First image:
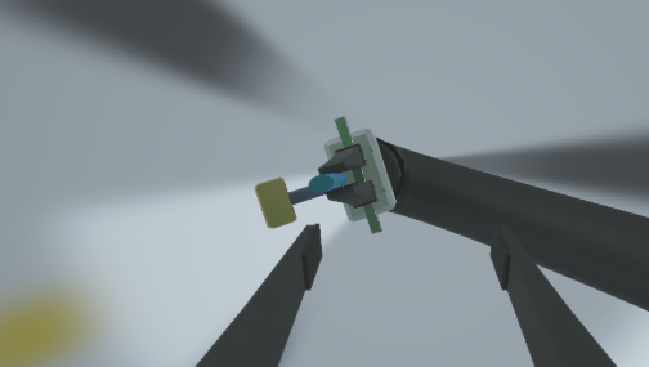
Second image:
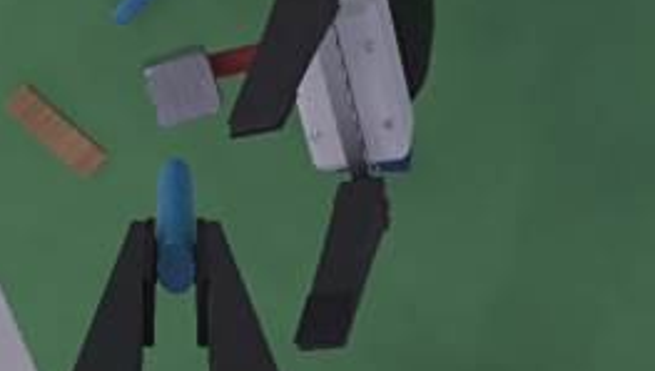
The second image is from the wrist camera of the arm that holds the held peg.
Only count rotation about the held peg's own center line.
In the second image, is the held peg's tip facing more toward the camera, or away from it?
away
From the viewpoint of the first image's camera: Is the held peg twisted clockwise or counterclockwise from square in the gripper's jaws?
clockwise
